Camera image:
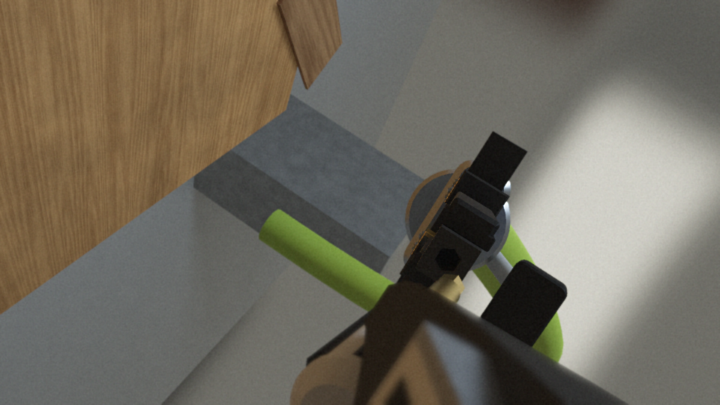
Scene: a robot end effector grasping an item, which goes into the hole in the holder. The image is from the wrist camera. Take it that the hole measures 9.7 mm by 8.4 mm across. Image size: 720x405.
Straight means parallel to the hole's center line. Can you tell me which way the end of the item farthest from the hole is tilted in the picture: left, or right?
Left
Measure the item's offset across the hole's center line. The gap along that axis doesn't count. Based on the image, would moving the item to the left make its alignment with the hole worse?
No
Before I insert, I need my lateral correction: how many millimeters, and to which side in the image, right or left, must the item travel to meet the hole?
2 mm, left
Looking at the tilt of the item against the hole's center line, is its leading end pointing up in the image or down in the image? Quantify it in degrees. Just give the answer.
0°
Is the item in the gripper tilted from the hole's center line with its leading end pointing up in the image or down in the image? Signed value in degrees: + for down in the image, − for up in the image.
0
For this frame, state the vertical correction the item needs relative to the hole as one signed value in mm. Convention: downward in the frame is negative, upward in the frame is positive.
+3 mm
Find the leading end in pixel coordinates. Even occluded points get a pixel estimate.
[451, 286]
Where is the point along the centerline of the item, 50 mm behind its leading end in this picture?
[413, 329]
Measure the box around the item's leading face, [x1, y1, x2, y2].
[439, 275, 462, 297]
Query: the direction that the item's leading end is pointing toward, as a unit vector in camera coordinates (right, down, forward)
[0.34, -0.05, 0.94]
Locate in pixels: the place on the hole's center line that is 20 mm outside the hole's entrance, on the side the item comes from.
[445, 269]
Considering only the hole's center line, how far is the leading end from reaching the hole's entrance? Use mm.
Hard to tell from nearly end-on: roughly 13 to 34 mm. A look from the side would help.
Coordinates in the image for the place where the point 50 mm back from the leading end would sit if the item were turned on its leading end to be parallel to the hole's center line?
[444, 332]
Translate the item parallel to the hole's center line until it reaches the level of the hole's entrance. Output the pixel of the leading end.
[453, 269]
